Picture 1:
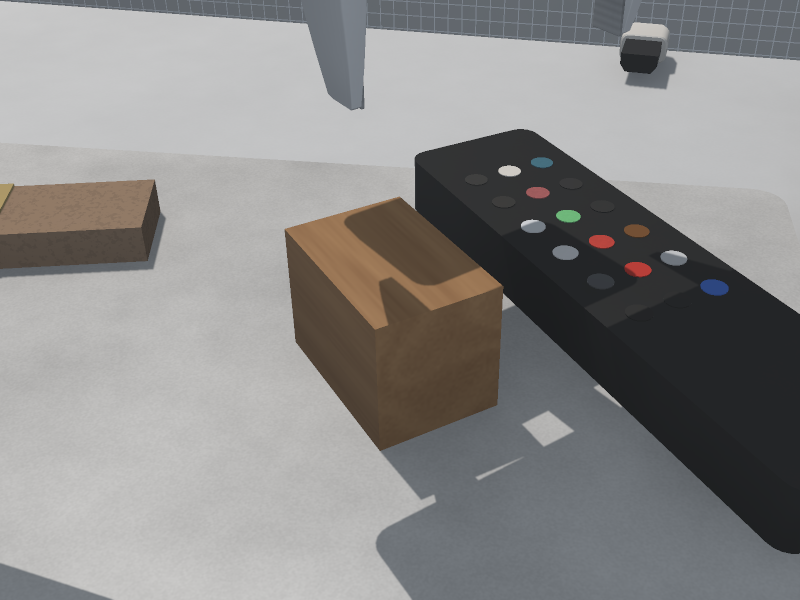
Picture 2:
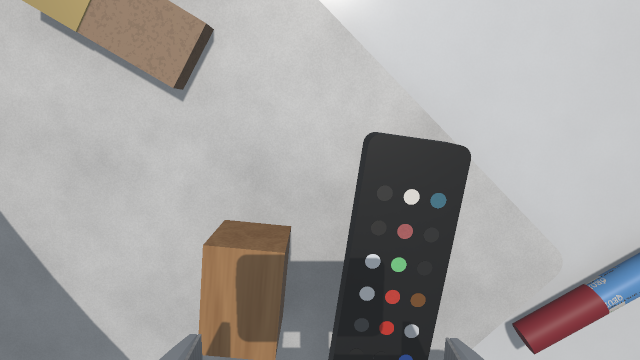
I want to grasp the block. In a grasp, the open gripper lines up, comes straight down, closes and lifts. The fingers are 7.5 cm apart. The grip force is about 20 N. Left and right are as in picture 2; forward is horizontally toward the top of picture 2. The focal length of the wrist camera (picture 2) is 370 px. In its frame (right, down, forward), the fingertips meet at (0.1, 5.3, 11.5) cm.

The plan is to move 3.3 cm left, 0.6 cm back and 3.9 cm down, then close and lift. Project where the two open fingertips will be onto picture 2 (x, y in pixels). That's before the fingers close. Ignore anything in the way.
(150, 303) and (331, 306)

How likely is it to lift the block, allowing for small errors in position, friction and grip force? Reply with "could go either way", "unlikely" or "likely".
could go either way
